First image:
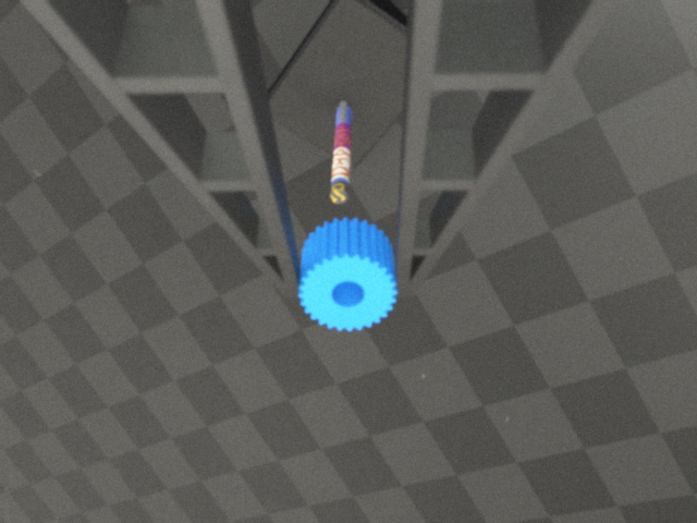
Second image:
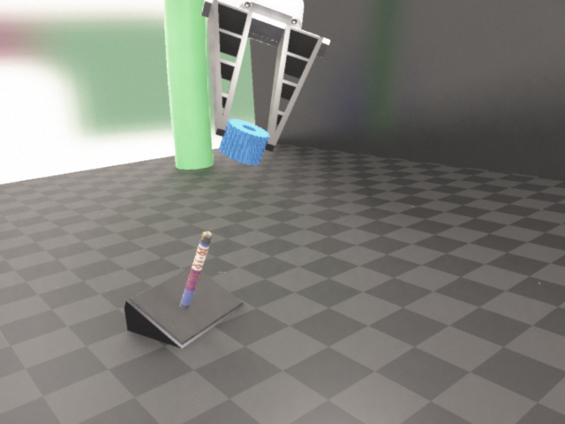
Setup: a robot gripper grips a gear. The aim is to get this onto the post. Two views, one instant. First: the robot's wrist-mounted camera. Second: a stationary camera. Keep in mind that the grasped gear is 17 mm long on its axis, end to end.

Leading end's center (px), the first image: [347, 255]
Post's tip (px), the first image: [339, 198]
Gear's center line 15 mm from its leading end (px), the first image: [347, 290]
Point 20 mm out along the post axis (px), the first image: [336, 238]
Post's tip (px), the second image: [208, 233]
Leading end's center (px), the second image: [239, 155]
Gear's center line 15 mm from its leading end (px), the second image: [248, 130]
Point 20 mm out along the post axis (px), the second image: [217, 204]
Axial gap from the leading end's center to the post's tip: 45.2 mm
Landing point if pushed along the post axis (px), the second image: [217, 220]
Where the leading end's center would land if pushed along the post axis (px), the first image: [351, 157]

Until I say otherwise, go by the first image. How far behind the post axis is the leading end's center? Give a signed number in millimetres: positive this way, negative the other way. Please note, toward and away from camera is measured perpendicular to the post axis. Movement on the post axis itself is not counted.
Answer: -16.5

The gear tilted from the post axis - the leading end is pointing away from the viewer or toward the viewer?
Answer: Away

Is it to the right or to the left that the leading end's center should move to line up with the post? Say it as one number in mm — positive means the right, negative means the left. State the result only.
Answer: -3.3
